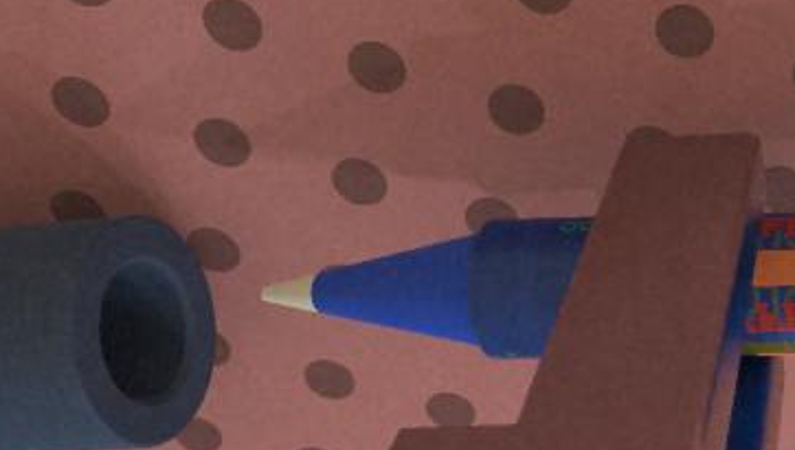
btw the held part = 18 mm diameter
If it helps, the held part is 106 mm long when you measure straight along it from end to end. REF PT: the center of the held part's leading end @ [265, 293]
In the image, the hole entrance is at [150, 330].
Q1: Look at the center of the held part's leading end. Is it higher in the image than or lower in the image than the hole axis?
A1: Higher

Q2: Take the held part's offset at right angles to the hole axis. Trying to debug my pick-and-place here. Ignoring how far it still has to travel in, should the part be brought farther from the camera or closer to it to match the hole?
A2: Farther

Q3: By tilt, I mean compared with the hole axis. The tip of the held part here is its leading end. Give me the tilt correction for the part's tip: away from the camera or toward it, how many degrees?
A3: Toward the camera, 2°

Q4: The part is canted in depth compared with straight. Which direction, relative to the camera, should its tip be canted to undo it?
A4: Toward the camera

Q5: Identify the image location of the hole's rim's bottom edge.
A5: [154, 399]

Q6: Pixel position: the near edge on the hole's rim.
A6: [104, 335]

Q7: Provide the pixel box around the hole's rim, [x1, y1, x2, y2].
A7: [104, 262, 191, 399]

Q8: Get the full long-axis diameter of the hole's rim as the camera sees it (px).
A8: 138 px

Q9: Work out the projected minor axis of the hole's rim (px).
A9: 87 px

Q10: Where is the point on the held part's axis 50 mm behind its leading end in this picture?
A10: [639, 286]

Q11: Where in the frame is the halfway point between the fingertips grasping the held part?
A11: [708, 268]

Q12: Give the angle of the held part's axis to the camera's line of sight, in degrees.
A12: 59°

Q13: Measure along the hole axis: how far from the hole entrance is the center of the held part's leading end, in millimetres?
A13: 17.5 mm

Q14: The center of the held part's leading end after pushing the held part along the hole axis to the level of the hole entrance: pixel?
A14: [136, 304]

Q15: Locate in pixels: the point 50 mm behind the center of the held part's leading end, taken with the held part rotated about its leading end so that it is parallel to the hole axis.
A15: [641, 263]
